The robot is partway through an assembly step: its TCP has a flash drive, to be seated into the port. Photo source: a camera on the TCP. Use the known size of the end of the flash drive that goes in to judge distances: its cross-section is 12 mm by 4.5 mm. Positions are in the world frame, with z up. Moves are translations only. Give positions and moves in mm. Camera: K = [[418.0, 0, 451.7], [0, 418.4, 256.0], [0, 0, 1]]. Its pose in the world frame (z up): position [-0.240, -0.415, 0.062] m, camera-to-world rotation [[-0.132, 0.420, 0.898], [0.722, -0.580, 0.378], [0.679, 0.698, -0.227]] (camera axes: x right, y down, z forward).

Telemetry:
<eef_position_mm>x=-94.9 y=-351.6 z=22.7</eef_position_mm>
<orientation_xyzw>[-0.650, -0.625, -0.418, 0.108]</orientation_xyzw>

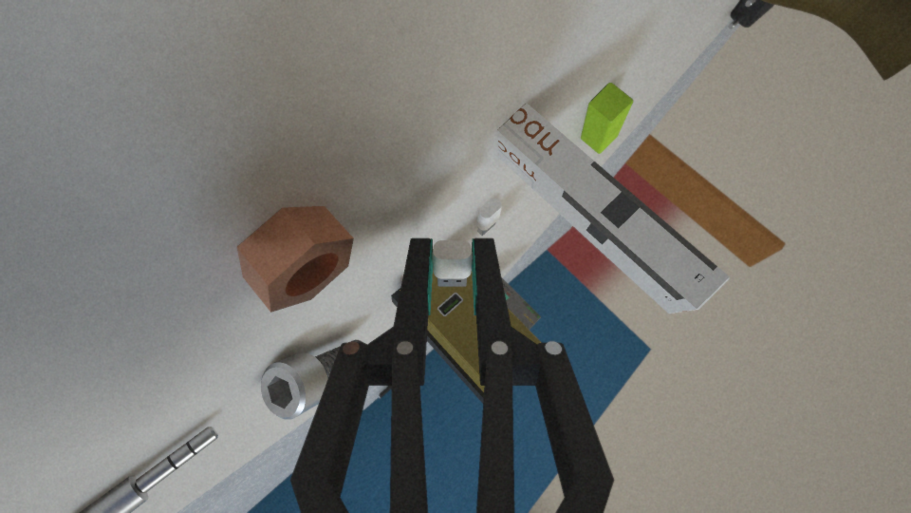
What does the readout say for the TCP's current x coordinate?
-94.9 mm
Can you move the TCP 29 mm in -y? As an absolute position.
x=-94.9 y=-380.6 z=22.7
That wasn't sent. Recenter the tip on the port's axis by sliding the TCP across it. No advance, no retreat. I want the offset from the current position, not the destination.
x=-0.2 y=3.5 z=0.2
